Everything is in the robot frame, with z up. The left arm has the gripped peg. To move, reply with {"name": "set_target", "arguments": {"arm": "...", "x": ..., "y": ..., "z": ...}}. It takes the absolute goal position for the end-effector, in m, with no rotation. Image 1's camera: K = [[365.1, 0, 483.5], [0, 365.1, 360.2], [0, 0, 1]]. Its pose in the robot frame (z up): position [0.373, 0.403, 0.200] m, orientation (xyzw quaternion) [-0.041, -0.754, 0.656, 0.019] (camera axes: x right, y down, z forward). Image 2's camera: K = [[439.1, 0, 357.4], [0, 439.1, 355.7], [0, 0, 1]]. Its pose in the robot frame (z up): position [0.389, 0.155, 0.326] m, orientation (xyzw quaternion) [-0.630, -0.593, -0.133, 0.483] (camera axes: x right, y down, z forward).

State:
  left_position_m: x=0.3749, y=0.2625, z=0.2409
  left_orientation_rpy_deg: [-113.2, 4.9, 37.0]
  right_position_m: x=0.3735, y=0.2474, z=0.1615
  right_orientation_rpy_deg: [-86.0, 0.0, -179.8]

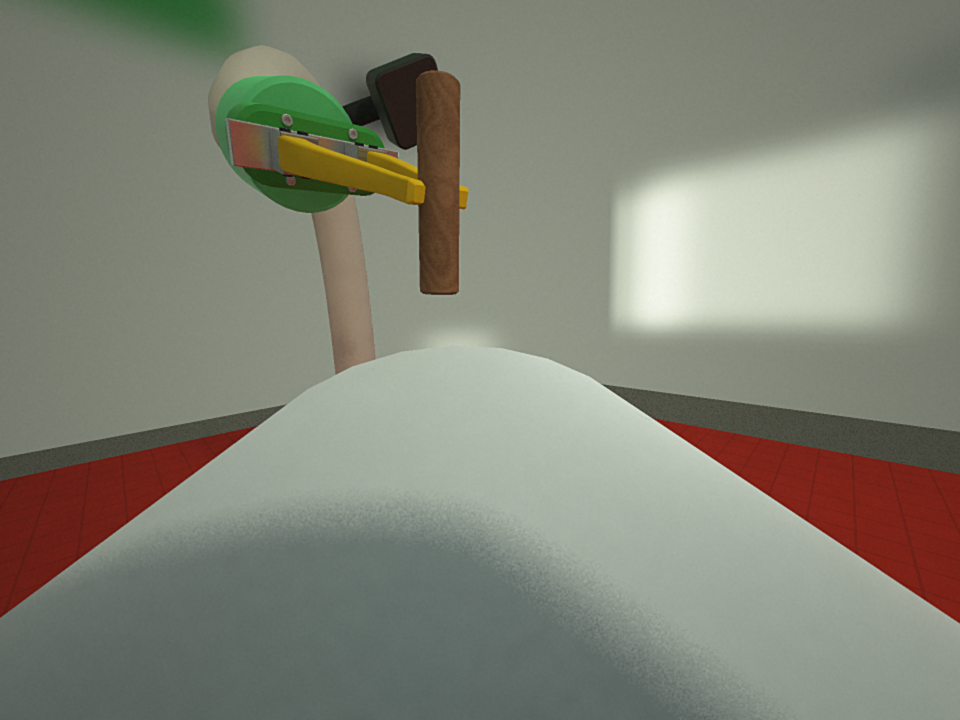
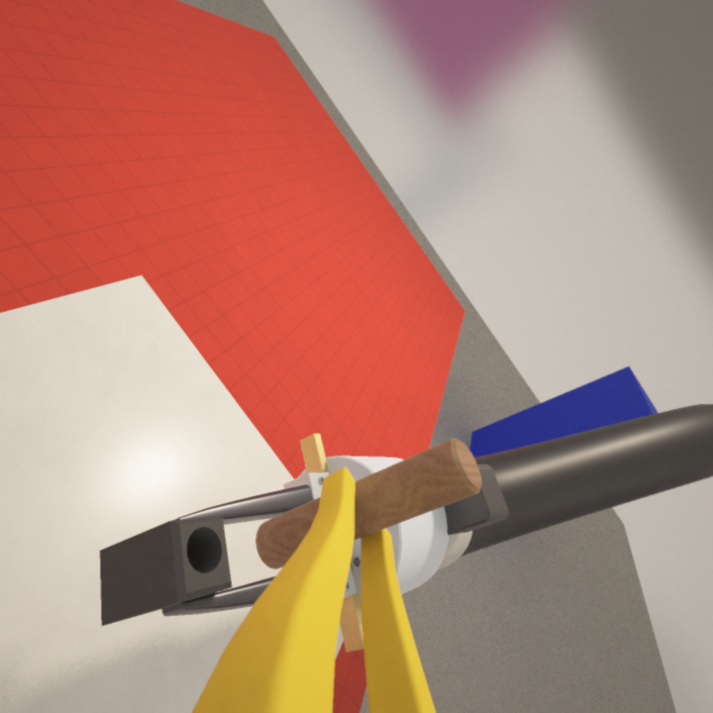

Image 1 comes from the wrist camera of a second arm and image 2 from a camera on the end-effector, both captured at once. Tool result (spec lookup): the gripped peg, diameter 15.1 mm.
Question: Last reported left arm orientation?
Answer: [-113.2, 4.9, 37.0]
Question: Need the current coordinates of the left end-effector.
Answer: x=0.3749, y=0.2625, z=0.2409
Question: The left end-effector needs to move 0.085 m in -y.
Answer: {"name": "set_target", "arguments": {"arm": "left", "x": 0.3749, "y": 0.1775, "z": 0.2409}}
